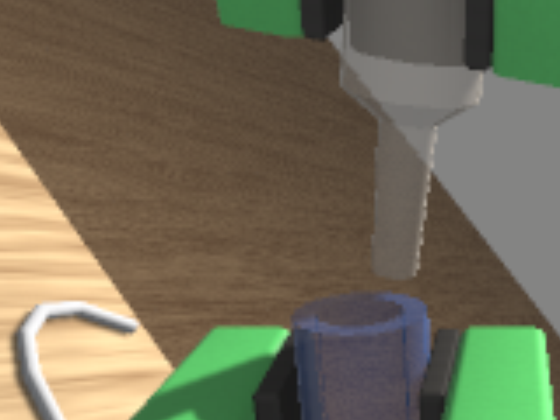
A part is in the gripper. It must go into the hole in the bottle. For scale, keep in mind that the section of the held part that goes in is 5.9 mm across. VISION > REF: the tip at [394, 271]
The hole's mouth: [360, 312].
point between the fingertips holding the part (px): [420, 29]
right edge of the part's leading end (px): [416, 273]
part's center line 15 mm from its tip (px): [406, 133]
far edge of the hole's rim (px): [360, 299]
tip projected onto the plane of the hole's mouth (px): [395, 283]
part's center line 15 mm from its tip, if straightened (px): [386, 130]
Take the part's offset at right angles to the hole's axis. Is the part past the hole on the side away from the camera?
Yes
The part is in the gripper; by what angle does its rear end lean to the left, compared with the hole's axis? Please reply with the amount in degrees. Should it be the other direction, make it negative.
-8
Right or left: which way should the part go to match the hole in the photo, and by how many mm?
Left, 4 mm
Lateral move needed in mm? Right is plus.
-4 mm
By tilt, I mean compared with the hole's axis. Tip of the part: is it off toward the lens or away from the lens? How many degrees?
Away from the lens, 4°
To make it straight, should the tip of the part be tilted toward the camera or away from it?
The tip should be tilted 4° toward the camera.
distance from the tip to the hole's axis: 10 mm
